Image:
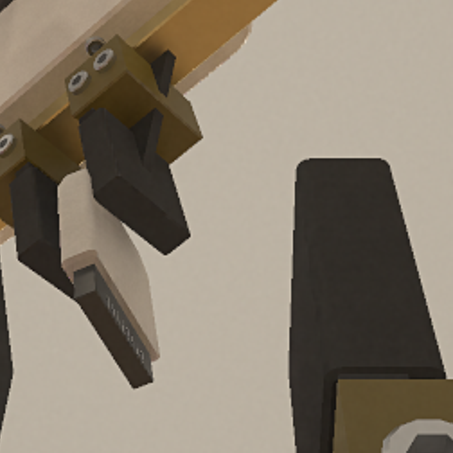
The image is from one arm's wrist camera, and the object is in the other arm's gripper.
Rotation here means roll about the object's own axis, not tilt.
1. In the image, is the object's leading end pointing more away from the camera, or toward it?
Toward
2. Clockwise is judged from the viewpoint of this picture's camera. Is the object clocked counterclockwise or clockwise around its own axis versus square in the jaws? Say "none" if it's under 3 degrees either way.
Clockwise
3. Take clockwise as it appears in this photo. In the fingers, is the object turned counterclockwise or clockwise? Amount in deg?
Clockwise, 18 degrees
